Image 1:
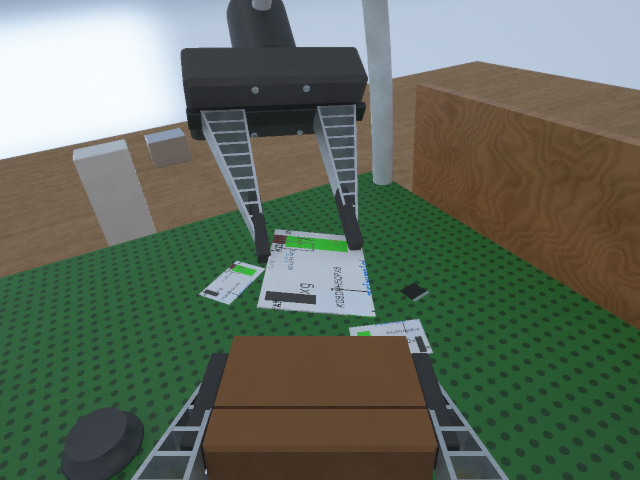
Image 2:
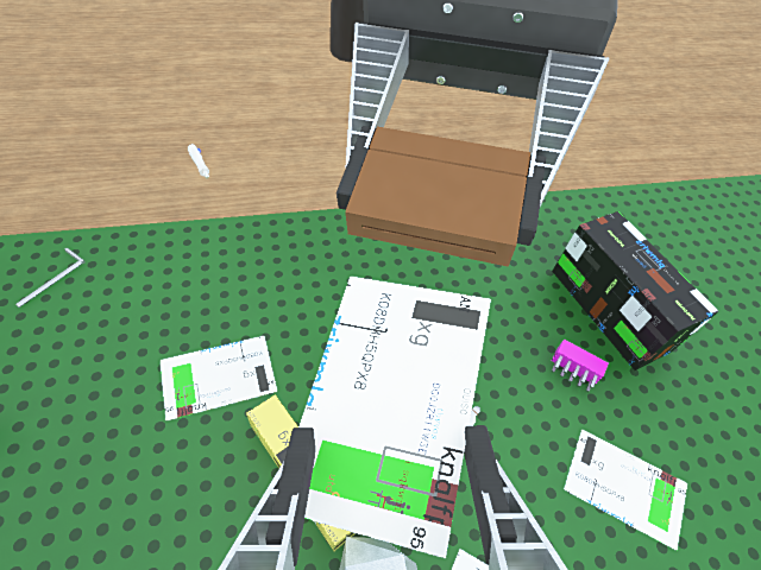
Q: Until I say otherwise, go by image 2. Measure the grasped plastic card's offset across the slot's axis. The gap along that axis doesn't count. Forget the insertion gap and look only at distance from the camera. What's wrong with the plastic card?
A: Too close to the camera.
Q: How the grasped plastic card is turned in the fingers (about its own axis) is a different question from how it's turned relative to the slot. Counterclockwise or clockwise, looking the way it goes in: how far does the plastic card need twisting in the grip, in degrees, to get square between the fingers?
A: clockwise, 6 degrees
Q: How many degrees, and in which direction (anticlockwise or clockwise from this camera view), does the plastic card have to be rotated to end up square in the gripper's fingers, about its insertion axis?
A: 6°, clockwise
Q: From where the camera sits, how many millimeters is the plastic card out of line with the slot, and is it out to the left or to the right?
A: 1.3 mm, to the right
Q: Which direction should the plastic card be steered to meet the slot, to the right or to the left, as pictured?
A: It should be steered to the left.
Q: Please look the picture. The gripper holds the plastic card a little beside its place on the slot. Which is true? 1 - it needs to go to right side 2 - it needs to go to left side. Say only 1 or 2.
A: 2
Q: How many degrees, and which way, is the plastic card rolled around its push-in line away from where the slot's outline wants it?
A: 6° counterclockwise.
